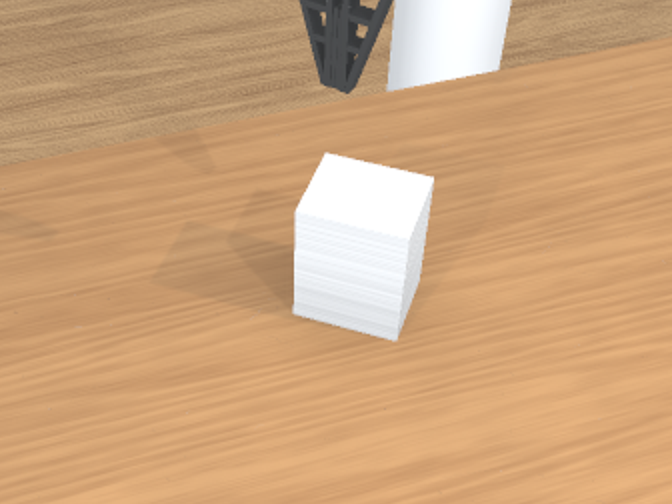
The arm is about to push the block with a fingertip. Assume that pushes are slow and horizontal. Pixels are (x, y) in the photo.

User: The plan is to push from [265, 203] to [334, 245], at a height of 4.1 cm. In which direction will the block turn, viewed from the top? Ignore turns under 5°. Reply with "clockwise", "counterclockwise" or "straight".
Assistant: counterclockwise
